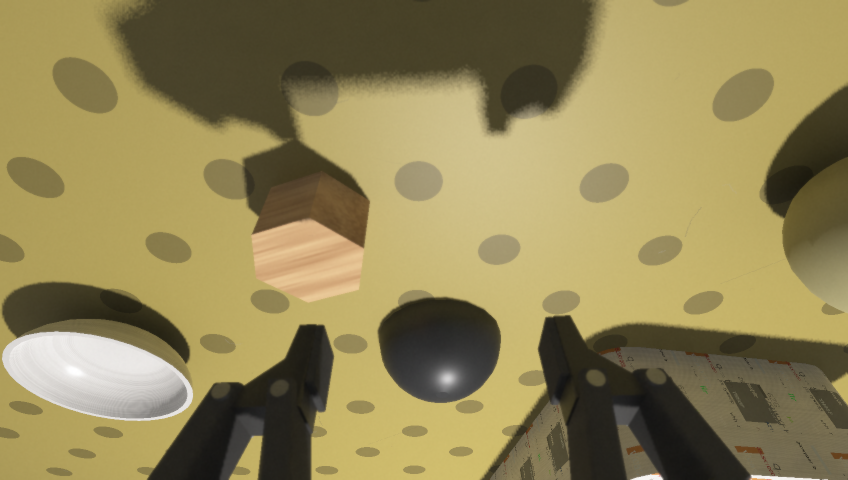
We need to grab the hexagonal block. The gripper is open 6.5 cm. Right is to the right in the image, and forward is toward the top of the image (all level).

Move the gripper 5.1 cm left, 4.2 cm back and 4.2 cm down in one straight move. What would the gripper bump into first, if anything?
Nothing
